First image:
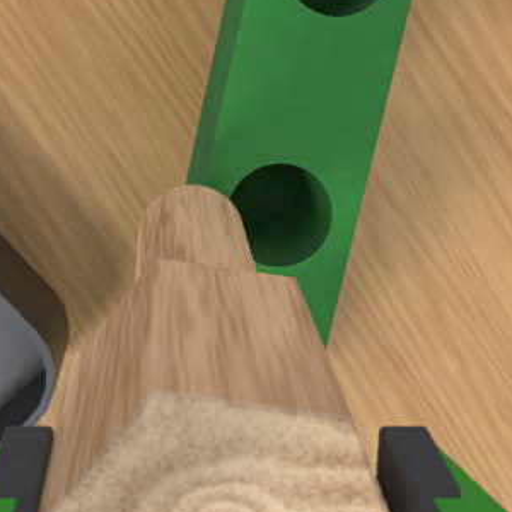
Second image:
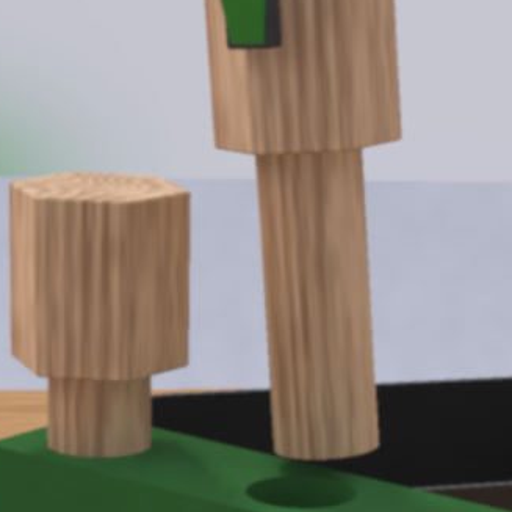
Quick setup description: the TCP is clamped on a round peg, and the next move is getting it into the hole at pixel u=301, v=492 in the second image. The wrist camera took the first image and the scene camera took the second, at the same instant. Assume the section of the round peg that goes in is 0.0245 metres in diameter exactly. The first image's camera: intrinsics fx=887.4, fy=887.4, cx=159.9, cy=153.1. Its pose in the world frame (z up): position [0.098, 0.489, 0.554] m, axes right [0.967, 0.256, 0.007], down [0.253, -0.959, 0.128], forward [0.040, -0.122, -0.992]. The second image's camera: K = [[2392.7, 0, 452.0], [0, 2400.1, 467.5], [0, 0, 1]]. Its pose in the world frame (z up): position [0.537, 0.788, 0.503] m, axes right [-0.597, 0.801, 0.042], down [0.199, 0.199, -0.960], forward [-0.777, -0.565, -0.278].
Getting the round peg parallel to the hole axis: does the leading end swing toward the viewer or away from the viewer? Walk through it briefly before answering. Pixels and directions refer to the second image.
If it were straight, the round peg would be seen about 74° from end-on
It's seen about 77° from end-on
Its rear end leans 77 - 74 = 3° away from the viewer, so its leading end points toward the viewer
Final answer: away

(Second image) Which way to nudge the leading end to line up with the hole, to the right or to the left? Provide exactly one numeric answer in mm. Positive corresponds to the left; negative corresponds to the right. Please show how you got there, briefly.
Leading end at (326, 446), hole at (301, 492)
Gap along the axis ≈ 4.8 mm
Pushed straight in, it lands at (325, 466)
Its miss has a component of 23.9 px to the right
Scale that way ≈ 4.34 px/mm
Offset = 23.9 / 4.34 = 5.5 mm
Final answer: +5.5

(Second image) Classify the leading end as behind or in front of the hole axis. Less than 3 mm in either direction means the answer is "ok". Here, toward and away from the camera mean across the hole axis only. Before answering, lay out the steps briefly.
The second image: leading end at (326, 446), hole at (301, 492)
The first image: leading end at (190, 235), hole at (279, 215)
Let g be the gap along the axis, d the offset away from the second image's camera, and s the offset to the right in the second image
s ≈ 5.5 mm
In the second image it looks 10.7 mm out along the axis: 0.96 g + 0.29 d = 10.7
In the first image it looks -19.5 mm across the axis (right is positive): -0.98 d + 0.19 s = -19.5
Solving: g = 4.8 mm, d = 21.0 mm
Final answer: behind
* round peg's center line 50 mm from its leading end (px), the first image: (200, 323)
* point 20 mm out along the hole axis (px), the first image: (292, 233)
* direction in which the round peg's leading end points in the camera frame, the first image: [0.00, -0.23, 0.97]
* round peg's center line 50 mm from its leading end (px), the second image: (313, 234)
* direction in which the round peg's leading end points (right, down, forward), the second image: [0.05, 0.97, 0.24]
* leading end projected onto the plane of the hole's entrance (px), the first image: (190, 230)

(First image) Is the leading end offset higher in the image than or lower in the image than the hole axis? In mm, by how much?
lower, 3.7 mm

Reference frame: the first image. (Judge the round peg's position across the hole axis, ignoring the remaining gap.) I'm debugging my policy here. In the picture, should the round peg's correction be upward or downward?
Upward
